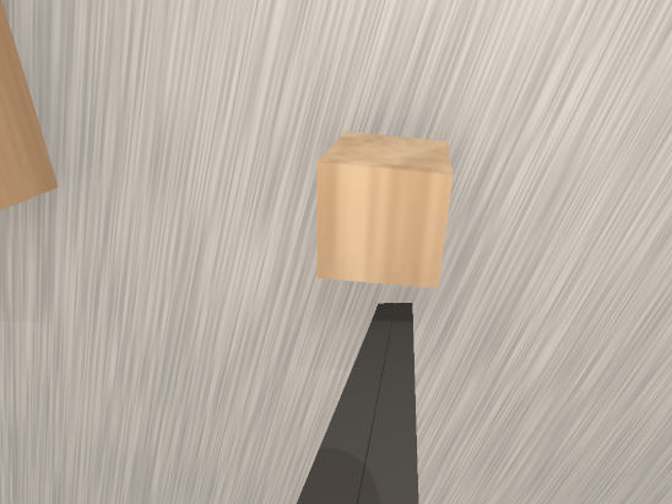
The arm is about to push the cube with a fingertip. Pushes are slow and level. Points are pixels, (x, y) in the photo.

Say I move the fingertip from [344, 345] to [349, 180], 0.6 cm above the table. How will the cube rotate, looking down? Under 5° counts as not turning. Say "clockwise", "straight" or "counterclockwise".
clockwise

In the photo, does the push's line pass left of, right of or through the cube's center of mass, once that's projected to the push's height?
Left of it

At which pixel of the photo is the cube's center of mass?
[388, 203]
